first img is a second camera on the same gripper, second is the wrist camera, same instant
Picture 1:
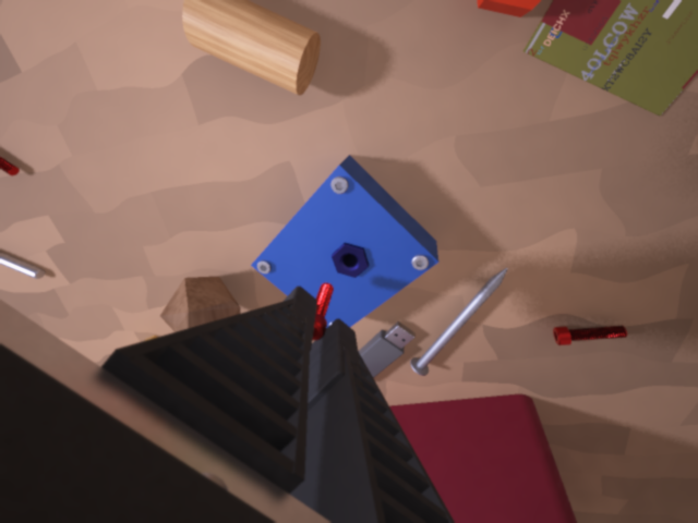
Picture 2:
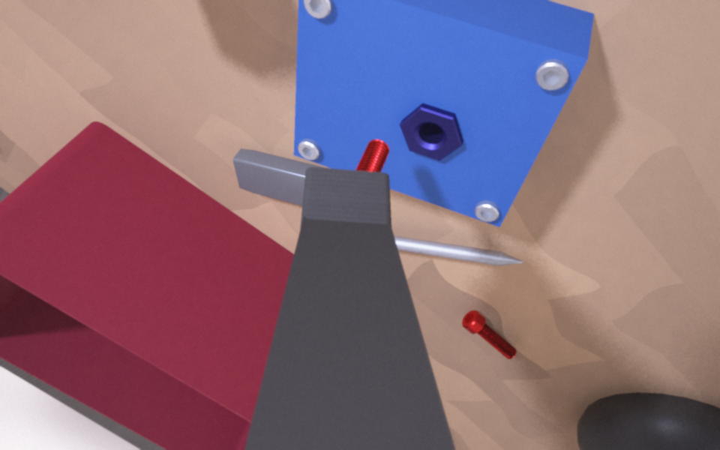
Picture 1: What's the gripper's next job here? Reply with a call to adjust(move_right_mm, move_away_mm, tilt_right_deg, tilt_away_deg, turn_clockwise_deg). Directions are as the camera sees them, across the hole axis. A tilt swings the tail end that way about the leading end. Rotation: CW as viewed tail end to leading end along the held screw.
adjust(4.6, -9.7, -3, 1, 0)
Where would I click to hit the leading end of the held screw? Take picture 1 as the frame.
[327, 288]
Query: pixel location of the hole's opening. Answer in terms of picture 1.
[349, 261]
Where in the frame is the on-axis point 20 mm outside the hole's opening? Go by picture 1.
[340, 286]
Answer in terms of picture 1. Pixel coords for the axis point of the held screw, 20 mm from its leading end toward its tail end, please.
[316, 317]
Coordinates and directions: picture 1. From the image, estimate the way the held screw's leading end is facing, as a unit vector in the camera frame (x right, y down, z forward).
[0.16, -0.48, 0.86]
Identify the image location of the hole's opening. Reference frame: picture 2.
[430, 136]
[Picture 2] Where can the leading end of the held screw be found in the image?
[378, 147]
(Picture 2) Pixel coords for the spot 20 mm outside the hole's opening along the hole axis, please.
[408, 185]
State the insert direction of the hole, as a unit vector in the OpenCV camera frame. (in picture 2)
[0.34, -0.70, 0.62]
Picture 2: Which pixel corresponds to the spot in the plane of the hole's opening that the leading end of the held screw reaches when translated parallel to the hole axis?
[392, 121]
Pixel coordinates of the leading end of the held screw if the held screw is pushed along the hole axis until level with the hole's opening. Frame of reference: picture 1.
[333, 274]
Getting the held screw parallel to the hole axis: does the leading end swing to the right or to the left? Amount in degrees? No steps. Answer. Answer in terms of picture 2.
Right, 2.3°
